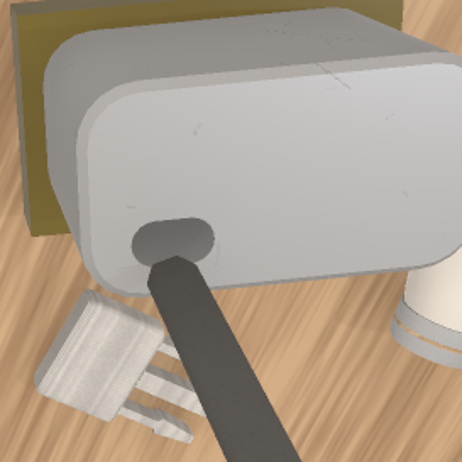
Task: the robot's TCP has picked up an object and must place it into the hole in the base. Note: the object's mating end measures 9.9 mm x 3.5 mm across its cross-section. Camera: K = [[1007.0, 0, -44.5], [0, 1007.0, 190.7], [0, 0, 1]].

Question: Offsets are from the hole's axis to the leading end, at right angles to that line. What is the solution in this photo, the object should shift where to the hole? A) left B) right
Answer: B

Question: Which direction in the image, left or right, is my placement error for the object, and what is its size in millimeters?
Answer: Left, 1.2 mm

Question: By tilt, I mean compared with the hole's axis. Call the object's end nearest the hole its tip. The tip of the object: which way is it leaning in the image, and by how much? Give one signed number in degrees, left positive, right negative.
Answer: 3.8°

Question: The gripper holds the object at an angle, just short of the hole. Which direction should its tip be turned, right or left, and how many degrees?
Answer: Right, 3.8 degrees

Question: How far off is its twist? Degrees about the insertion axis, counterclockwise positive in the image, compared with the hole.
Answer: +16.9

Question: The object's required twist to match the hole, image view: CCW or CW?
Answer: CW

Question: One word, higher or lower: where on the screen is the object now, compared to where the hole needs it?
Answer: lower

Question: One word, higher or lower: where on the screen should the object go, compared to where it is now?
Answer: higher

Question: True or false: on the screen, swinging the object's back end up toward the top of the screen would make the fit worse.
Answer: False
